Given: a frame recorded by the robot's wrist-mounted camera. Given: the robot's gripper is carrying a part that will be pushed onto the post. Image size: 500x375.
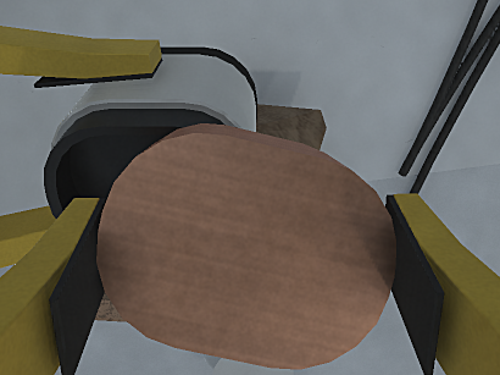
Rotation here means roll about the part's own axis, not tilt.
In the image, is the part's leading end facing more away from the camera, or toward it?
away

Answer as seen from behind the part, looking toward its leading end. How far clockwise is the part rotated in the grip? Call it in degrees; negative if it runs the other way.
14

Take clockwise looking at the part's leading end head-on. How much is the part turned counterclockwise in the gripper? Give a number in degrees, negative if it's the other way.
14

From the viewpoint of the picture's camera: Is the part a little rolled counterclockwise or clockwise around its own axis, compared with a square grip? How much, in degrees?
clockwise, 14°

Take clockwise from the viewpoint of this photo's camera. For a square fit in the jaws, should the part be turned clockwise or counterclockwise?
counterclockwise
